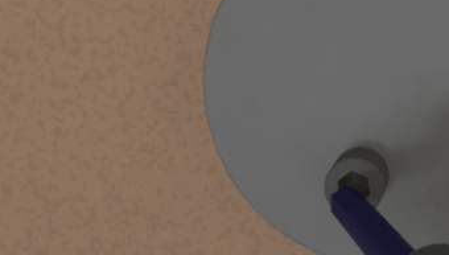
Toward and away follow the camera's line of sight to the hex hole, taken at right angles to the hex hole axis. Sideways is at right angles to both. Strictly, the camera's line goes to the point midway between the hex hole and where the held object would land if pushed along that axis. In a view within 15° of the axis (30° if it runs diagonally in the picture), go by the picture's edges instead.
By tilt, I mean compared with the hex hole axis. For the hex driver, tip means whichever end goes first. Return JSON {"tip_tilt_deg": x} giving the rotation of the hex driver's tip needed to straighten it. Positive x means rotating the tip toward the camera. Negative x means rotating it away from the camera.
{"tip_tilt_deg": 12.7}
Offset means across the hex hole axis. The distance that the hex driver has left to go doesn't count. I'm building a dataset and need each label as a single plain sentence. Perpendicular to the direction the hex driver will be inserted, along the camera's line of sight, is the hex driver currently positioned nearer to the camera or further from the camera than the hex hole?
It is positioned further from the camera.
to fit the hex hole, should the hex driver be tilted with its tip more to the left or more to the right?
right
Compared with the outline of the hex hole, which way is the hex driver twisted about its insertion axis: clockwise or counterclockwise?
It's twisted clockwise.
